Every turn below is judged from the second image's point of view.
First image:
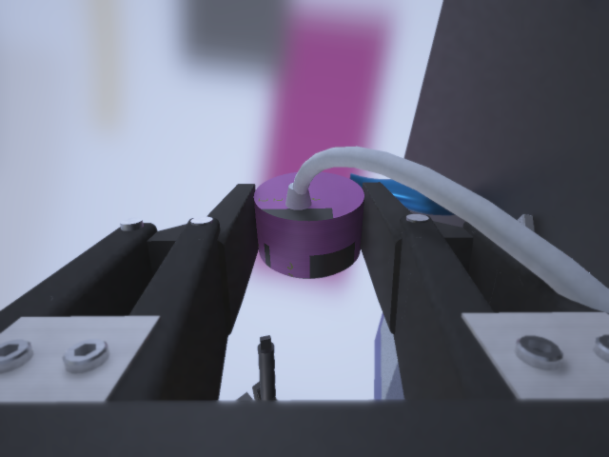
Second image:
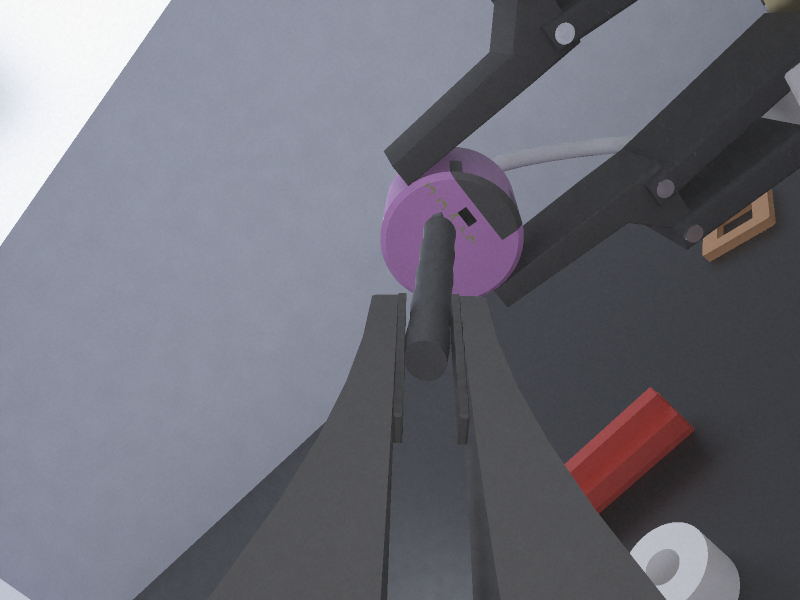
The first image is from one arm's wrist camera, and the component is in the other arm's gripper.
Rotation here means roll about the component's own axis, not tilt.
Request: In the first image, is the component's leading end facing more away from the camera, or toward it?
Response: Toward
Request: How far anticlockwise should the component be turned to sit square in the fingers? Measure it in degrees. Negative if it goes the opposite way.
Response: -23
